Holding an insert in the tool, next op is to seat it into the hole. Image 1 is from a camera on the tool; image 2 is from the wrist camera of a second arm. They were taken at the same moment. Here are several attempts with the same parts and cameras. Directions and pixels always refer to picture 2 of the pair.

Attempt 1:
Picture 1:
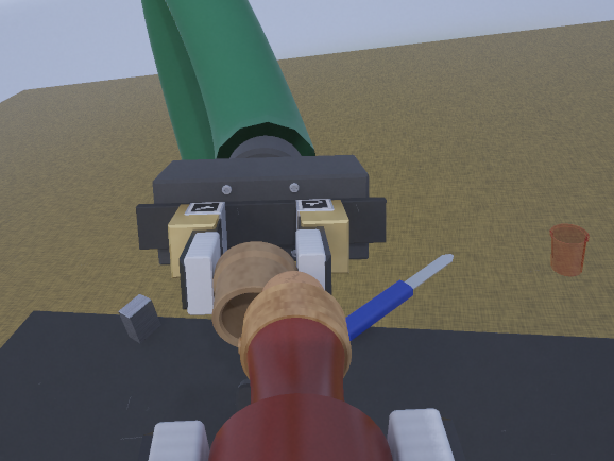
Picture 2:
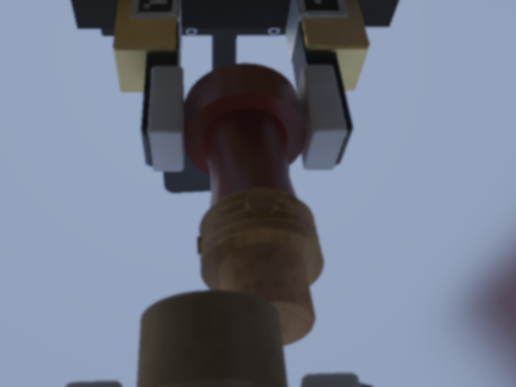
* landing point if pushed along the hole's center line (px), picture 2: (270, 337)

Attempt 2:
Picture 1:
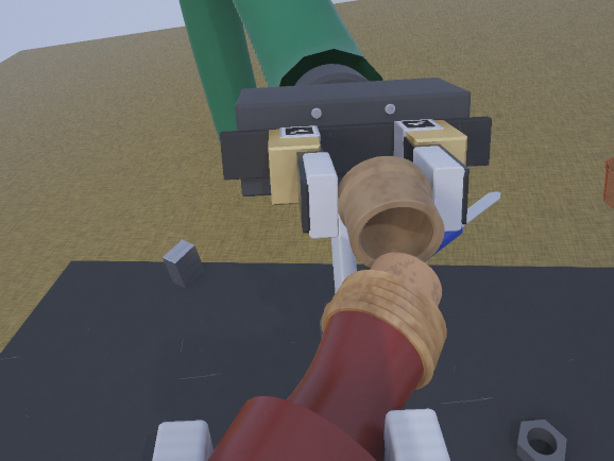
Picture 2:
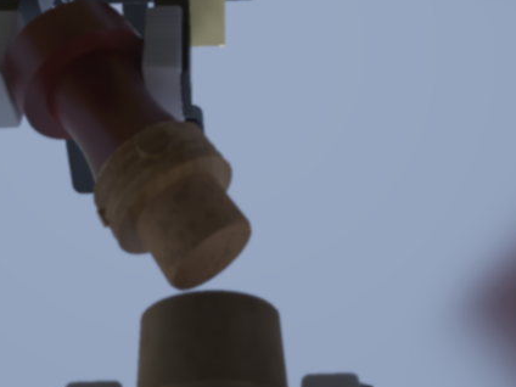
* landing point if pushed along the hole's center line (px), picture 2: (215, 303)

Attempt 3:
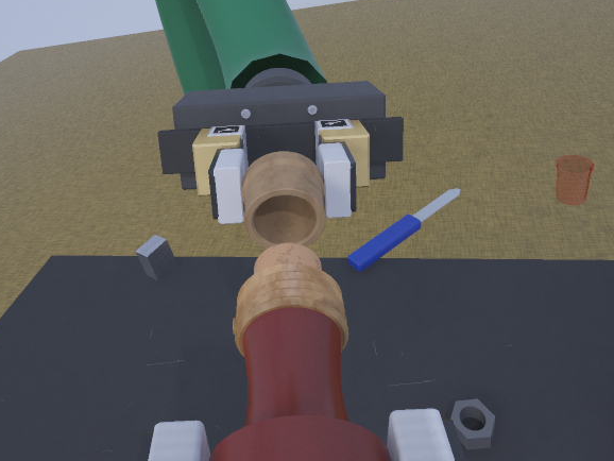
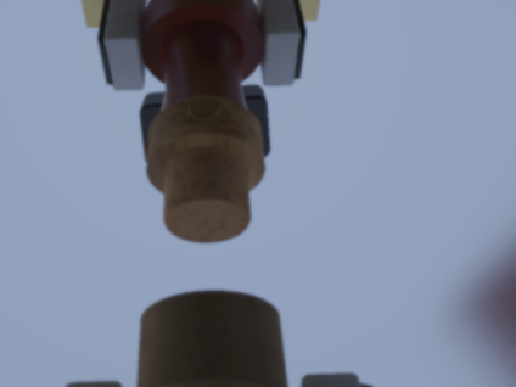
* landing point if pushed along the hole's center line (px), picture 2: (210, 318)

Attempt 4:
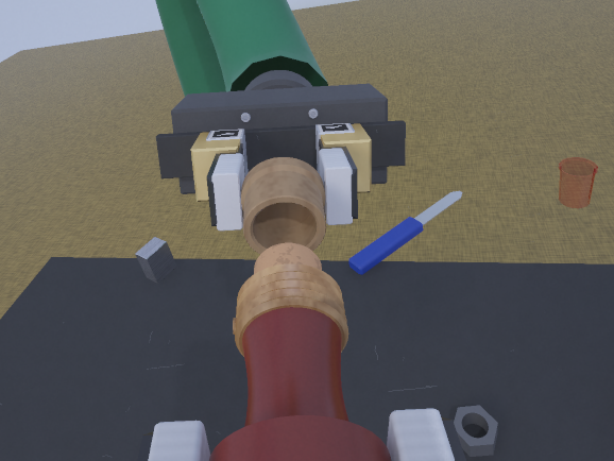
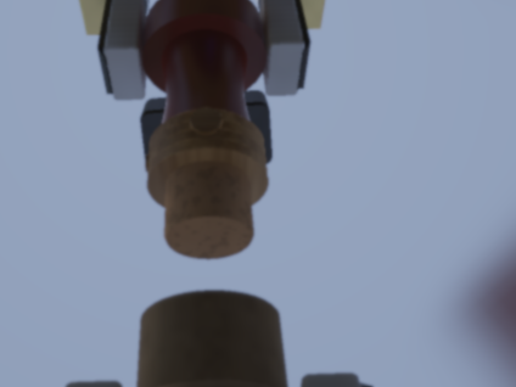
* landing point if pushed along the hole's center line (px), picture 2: (211, 318)

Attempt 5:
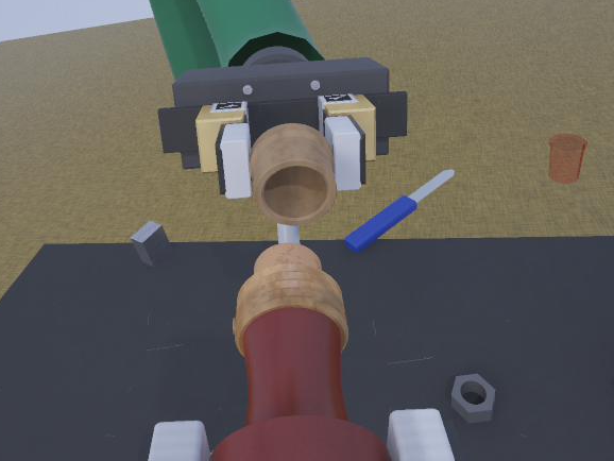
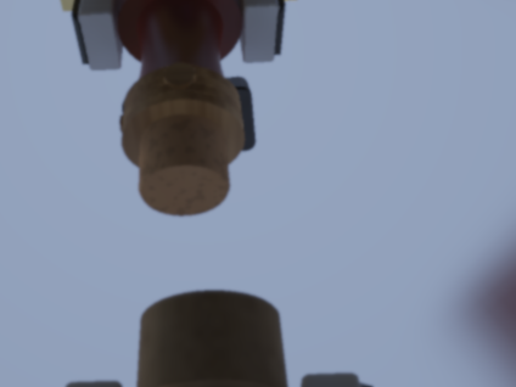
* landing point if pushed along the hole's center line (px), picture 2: (184, 300)

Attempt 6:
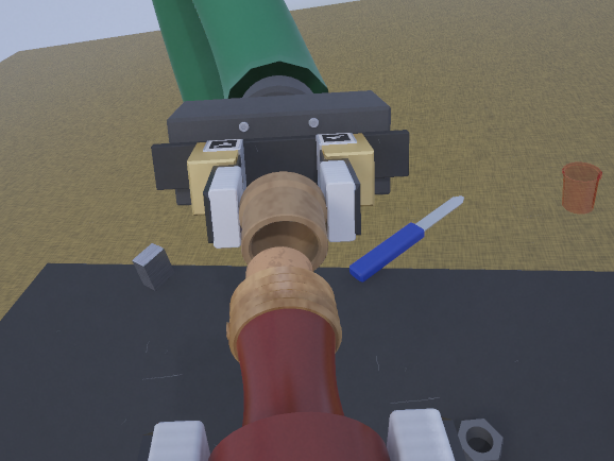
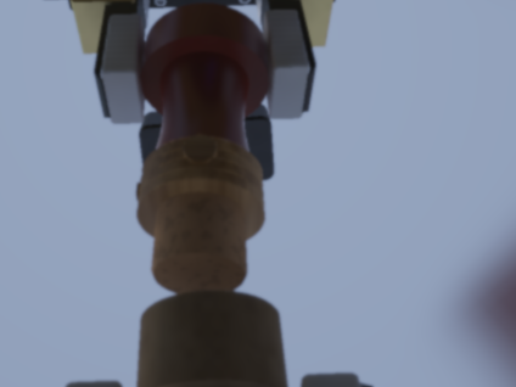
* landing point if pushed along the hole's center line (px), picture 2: (199, 316)
